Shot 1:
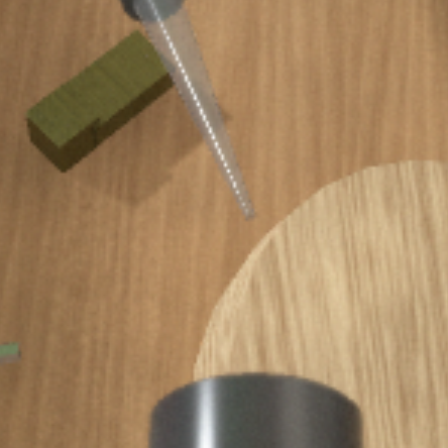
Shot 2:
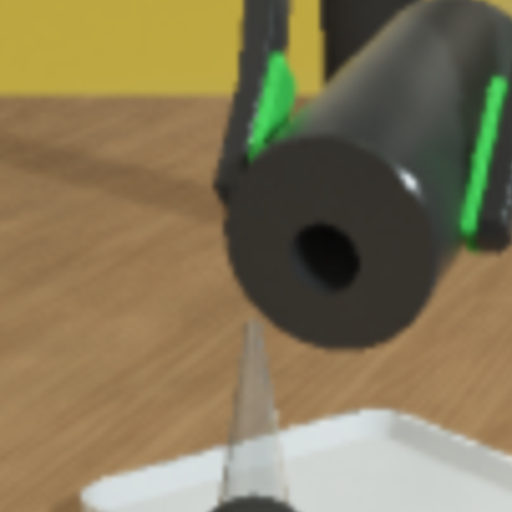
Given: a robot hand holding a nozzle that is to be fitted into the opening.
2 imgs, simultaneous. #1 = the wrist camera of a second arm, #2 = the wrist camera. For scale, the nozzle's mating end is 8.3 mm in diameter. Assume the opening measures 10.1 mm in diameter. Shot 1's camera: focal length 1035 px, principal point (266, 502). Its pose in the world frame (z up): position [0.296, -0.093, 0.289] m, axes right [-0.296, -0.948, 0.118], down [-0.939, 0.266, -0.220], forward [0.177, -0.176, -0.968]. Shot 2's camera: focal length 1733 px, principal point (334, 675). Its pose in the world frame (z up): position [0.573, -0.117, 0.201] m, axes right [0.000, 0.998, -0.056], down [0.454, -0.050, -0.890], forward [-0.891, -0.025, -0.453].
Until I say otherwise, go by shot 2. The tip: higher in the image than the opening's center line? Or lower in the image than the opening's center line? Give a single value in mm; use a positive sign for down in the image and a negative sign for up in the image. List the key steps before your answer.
Tip at (253, 325), opening at (324, 259)
Gap along the axis ≈ 33.2 mm
Pushed straight in, it lands at (336, 225)
Its miss has a component of 35.0 px up in the image
Scale that way ≈ 7.04 px/mm
Offset = 35.0 / 7.04 = 5.0 mm
Final answer: -5.0
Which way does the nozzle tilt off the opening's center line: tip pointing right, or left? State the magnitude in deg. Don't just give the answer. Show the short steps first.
Tip at (253, 325)
30 mm back along its center line: (254, 451)
If it were straight, that would be at (159, 440)
The difference has a component of 89.8 px right
At about 8.79 px/mm, that's 89.8 / 8.79 = 10.2 mm
Its rear end leans asin(10.2 / 30) = 20° that way, so its tip points left
Final answer: 20° left
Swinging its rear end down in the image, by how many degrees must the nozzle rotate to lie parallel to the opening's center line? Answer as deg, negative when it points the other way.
-1
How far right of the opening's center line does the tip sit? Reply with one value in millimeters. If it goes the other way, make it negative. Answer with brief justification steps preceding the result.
Tip at (253, 325), opening at (324, 259)
Gap along the axis ≈ 33.2 mm
Pushed straight in, it lands at (336, 225)
Its miss has a component of 12.0 px right
Scale that way ≈ 7.01 px/mm
Offset = 12.0 / 7.01 = 1.7 mm
Final answer: +1.7
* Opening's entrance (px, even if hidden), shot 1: (260, 425)
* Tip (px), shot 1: (250, 216)
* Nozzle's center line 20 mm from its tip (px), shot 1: (209, 119)
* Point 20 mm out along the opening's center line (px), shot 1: (260, 307)
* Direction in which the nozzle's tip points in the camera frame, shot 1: [0.34, 0.88, -0.34]
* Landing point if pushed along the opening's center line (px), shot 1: (249, 410)
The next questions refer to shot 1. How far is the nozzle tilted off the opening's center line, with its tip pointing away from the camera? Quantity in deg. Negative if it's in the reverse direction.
-1
